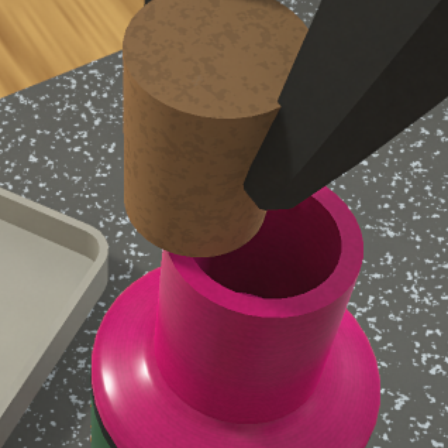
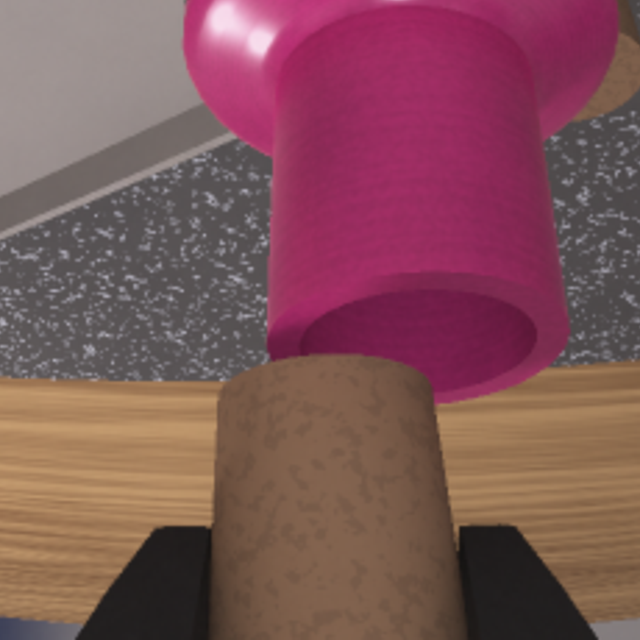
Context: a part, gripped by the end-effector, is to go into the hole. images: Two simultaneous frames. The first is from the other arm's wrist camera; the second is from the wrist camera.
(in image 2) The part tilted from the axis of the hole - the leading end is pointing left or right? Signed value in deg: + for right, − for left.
-3

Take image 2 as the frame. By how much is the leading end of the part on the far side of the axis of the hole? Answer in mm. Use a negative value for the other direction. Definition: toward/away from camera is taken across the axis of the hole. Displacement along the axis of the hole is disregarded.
6.9

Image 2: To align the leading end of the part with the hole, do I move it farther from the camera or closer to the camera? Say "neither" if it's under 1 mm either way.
Closer

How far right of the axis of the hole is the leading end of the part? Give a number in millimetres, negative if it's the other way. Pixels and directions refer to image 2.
-10.1

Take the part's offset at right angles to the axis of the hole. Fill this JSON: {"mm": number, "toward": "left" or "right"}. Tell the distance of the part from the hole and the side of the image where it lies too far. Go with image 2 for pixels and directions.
{"mm": 10.1, "toward": "left"}
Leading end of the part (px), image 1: (194, 199)
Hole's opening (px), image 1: (262, 235)
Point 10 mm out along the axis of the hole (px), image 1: (271, 195)
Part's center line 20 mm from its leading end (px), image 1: (207, 116)
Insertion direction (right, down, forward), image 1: [0.05, 0.63, 0.78]
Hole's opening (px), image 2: (418, 346)
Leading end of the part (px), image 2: (325, 399)
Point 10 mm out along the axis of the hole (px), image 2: (423, 433)
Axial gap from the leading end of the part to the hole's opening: 2.8 mm
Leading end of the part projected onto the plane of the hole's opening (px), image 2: (325, 376)
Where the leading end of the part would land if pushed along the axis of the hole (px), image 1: (193, 209)
